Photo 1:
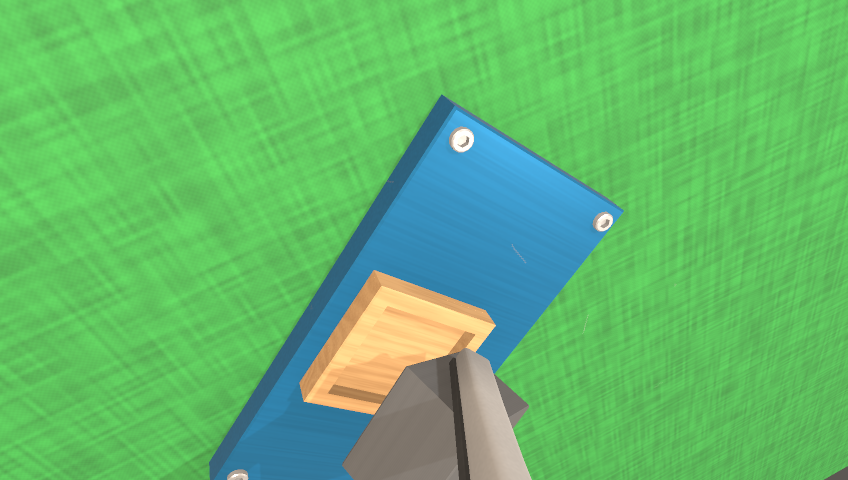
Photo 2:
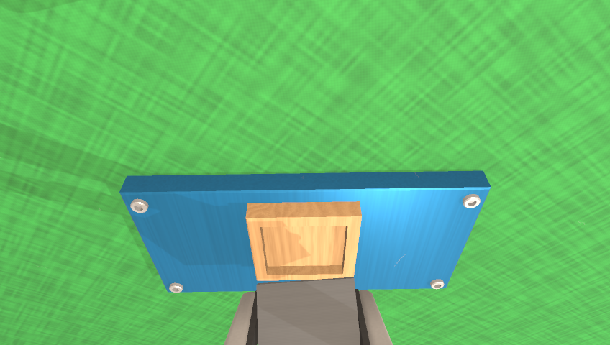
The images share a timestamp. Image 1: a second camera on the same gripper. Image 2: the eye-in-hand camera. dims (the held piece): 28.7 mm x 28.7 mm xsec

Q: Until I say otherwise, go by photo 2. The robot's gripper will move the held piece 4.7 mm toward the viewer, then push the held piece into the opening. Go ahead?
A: Not yet. That move goes the wrong way. Swing the held piece's rear end 3° to the left and 29° toward the viewer, pivoting on its leading end. Move the held piece 4.7 mm away from the viewer. Then slide it straight in.
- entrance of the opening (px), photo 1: (403, 363)
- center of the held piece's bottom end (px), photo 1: (407, 402)
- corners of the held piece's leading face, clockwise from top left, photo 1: (405, 365), (466, 348), (409, 432), (340, 464)
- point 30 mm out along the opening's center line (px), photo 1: (445, 456)
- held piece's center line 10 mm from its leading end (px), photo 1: (437, 433)
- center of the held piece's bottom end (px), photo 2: (304, 282)
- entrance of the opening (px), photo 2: (304, 252)
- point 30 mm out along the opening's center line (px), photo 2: (305, 333)
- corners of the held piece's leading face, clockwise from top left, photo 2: (256, 283), (354, 276), (344, 281), (265, 286)
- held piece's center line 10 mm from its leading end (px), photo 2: (307, 314)
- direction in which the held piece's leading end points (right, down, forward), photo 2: [-0.06, -0.95, 0.31]
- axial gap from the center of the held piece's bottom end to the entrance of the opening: 15.1 mm
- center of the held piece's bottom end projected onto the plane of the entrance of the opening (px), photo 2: (304, 244)
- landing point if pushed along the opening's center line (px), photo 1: (389, 359)

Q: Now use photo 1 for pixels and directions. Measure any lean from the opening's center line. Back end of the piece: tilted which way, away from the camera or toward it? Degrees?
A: Away from the camera, 21°

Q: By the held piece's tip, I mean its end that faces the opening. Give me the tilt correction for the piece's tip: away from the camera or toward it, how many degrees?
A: Away from the camera, 21°
